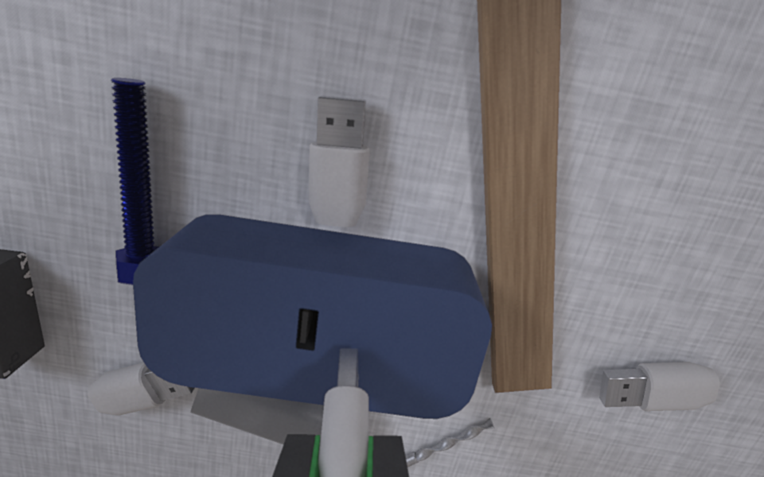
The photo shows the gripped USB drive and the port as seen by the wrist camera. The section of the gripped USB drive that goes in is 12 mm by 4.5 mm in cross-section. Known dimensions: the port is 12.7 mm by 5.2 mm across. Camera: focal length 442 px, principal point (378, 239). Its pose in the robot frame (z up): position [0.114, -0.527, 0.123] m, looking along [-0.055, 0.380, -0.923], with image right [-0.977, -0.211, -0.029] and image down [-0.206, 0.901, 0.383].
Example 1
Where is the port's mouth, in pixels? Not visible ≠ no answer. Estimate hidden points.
(307, 329)

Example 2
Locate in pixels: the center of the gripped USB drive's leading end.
(349, 362)

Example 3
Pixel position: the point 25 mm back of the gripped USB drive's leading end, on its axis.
(344, 458)

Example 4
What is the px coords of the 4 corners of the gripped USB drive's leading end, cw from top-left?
(339, 347), (357, 347), (358, 376), (341, 376)

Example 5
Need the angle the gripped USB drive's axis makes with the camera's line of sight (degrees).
53°

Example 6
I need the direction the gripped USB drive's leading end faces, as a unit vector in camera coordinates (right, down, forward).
[-0.01, -0.60, 0.80]

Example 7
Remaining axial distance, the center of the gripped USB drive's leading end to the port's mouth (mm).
1.7 mm

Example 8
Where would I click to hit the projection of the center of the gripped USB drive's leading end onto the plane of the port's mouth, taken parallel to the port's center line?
(350, 358)

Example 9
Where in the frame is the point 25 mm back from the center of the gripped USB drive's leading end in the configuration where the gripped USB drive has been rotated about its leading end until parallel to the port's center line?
(338, 439)

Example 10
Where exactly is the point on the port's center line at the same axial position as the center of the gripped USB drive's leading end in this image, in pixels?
(305, 333)

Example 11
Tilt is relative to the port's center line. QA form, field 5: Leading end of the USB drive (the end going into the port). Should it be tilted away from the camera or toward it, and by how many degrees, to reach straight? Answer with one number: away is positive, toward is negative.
14°

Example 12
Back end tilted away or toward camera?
away

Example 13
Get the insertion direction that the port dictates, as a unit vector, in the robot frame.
[0.00, 0.00, -1.00]

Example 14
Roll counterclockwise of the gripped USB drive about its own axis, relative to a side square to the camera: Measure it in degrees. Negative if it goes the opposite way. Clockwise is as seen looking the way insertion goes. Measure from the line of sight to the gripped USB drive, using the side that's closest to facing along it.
3

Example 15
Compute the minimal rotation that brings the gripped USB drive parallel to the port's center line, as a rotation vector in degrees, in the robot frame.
[14, 5, 0]

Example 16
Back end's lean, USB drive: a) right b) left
a

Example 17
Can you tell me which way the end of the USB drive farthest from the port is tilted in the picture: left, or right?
Right

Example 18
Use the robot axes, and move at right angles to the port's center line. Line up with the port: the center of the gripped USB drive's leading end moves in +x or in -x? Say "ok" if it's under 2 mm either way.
+x

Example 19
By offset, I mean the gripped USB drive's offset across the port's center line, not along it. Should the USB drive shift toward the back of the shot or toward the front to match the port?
Toward the front

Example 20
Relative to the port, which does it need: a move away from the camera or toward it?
toward

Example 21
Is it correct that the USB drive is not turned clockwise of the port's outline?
Yes

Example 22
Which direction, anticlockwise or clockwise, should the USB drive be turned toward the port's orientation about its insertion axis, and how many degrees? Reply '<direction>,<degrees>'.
clockwise,8

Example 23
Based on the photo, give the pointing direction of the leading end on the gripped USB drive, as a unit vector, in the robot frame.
[0.09, -0.24, -0.97]
